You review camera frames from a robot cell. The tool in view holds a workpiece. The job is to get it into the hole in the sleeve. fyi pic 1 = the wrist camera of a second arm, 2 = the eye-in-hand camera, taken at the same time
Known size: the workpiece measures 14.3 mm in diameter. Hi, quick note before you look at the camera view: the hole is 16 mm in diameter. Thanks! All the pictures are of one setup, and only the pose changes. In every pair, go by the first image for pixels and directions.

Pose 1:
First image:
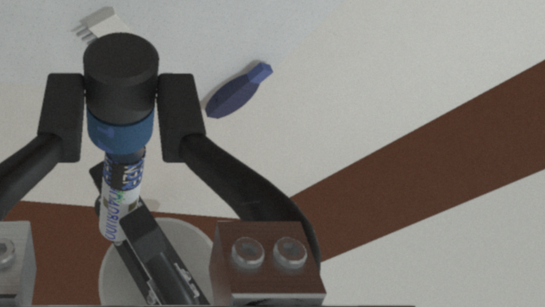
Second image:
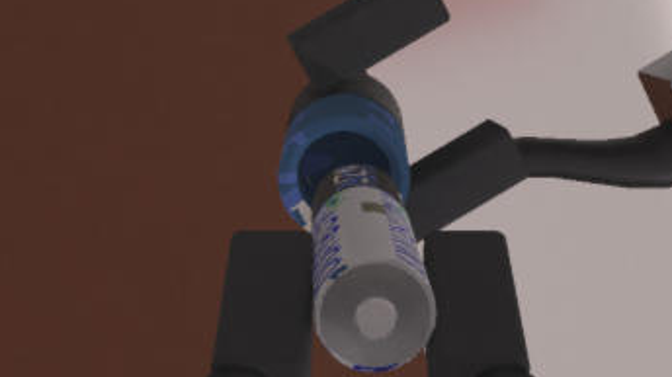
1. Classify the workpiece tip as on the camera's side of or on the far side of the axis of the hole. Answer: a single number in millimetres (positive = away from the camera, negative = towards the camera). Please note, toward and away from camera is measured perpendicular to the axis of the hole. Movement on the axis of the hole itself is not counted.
-1.2
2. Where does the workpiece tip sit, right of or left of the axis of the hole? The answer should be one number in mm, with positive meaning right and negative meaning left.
+2.1
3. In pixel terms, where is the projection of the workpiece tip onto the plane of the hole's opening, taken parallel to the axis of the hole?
[126, 130]

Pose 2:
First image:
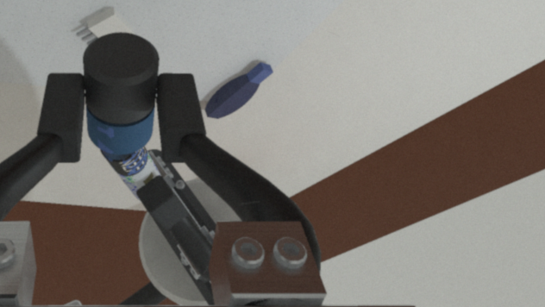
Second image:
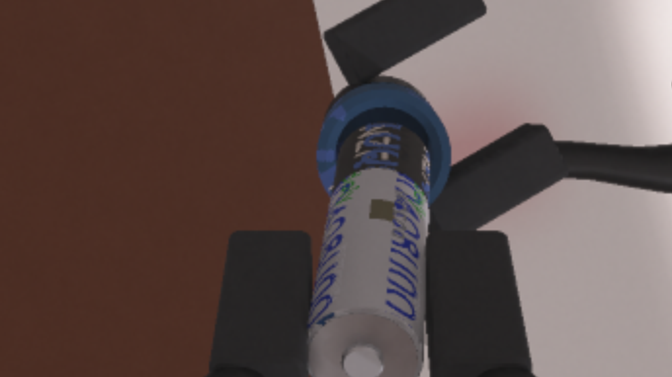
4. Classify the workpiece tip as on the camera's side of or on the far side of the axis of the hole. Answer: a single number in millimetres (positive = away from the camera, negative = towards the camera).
+0.1
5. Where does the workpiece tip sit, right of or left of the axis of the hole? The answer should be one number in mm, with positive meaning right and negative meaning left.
-0.3
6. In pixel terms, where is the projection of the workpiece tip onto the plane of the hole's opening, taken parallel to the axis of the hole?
[119, 127]

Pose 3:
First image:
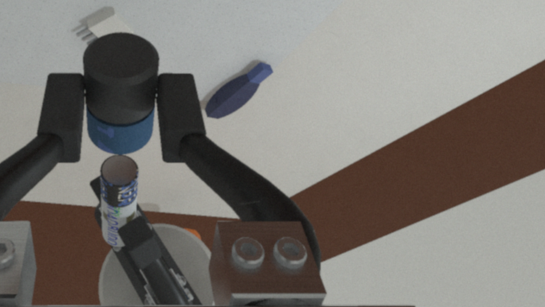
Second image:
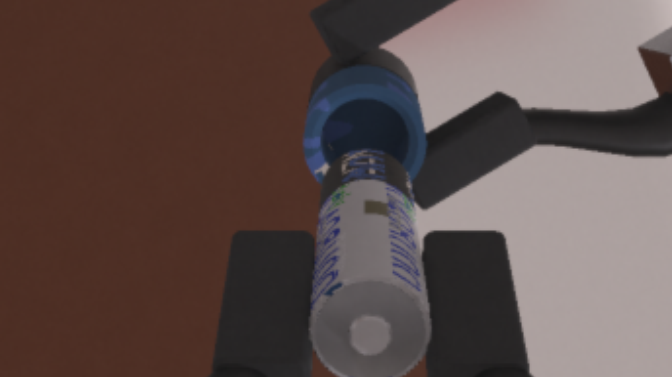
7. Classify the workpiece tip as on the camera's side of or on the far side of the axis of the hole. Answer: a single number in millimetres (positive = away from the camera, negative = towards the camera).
0.0
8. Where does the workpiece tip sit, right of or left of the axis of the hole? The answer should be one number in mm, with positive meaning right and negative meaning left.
0.0
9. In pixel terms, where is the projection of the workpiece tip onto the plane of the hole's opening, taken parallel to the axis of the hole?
[120, 127]

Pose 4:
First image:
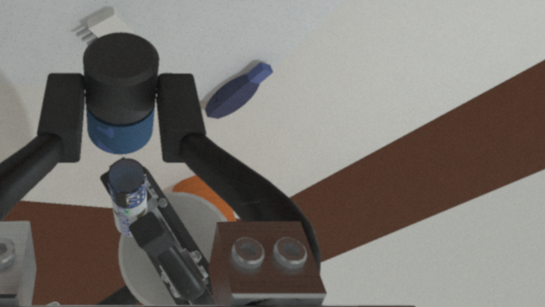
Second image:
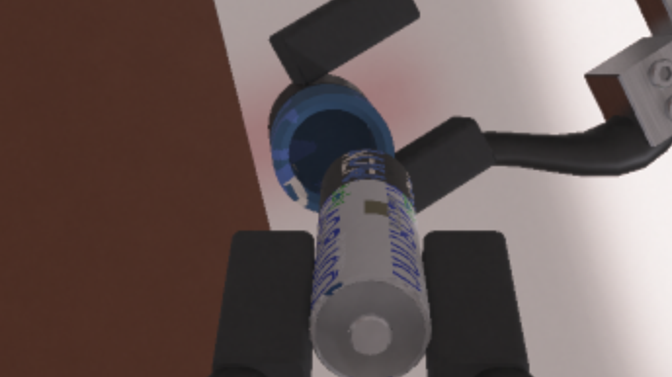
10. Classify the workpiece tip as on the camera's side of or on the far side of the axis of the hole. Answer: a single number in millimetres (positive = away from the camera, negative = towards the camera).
-2.0
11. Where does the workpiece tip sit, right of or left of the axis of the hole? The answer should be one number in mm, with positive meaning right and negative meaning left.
+2.7
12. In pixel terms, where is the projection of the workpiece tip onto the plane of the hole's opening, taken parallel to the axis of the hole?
[128, 132]
